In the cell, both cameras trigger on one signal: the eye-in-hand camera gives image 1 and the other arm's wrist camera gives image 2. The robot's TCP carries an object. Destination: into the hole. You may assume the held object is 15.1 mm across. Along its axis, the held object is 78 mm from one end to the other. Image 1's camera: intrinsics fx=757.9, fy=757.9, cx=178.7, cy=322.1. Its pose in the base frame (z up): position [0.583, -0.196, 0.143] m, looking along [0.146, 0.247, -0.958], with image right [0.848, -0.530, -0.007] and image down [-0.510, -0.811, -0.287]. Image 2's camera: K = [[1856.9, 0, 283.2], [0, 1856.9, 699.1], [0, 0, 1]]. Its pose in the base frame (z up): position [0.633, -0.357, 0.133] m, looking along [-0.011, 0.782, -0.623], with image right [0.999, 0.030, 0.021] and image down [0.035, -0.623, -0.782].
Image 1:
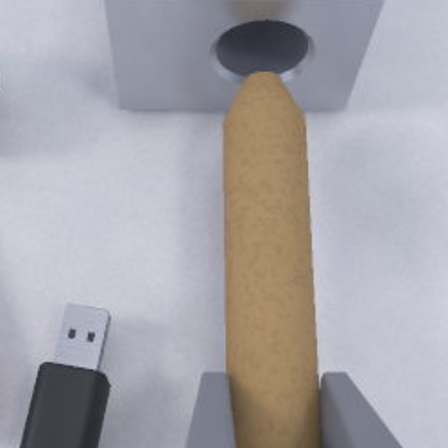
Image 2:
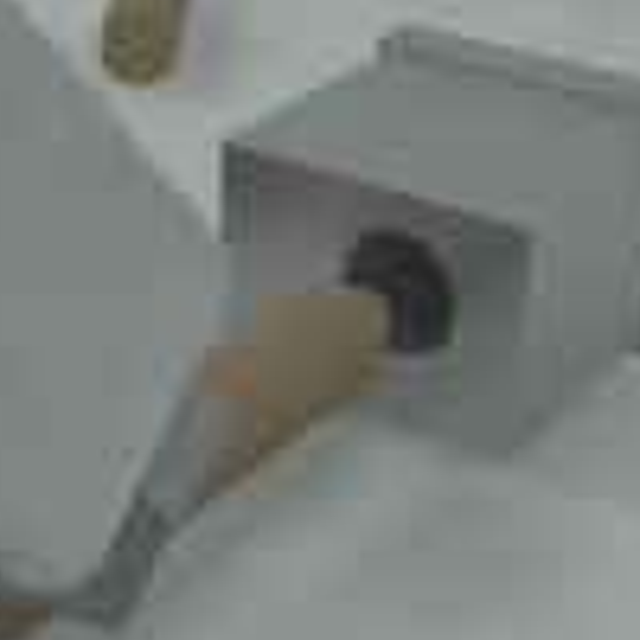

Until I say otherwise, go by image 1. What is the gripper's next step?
It's lined up and straight, so guide it straight in.
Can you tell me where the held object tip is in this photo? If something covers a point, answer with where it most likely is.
x=262, y=82
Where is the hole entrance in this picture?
x=261, y=55
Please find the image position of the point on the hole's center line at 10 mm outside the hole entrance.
x=263, y=101
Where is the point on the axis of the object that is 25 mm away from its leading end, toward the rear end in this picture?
x=266, y=205
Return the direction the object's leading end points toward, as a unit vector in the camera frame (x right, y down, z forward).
[0.00, -0.96, 0.29]
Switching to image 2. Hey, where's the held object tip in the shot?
x=368, y=315
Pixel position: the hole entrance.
x=392, y=298
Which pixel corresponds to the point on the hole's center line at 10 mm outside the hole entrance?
x=352, y=326
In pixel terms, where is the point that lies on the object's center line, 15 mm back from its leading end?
x=305, y=358
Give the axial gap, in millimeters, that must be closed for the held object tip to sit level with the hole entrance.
6.0 mm
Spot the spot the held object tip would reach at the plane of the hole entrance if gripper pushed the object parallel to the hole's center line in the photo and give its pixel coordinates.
x=392, y=298
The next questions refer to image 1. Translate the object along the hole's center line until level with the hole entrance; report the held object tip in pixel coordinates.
x=261, y=55
